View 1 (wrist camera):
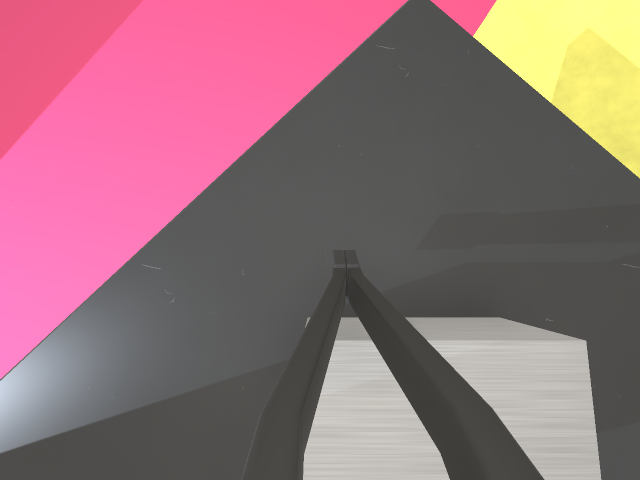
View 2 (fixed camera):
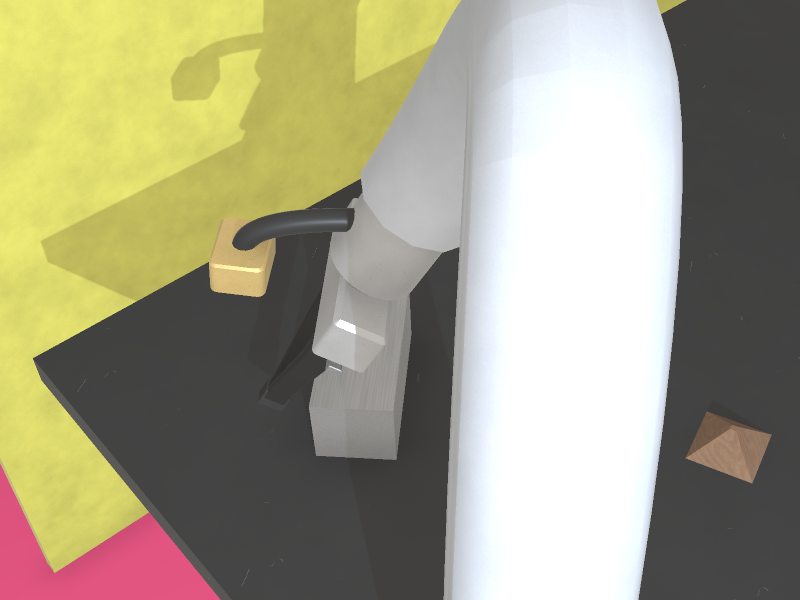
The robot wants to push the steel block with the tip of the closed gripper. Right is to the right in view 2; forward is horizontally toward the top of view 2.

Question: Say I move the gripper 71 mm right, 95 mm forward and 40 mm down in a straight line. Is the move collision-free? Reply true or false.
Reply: false
